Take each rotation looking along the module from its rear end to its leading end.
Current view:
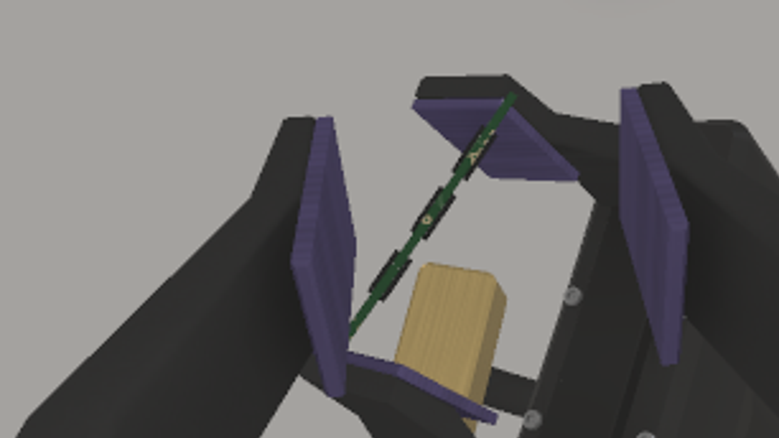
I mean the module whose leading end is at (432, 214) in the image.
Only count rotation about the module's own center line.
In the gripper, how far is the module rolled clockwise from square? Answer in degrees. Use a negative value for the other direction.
-13
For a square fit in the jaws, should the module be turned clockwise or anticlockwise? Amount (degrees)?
clockwise, 13°
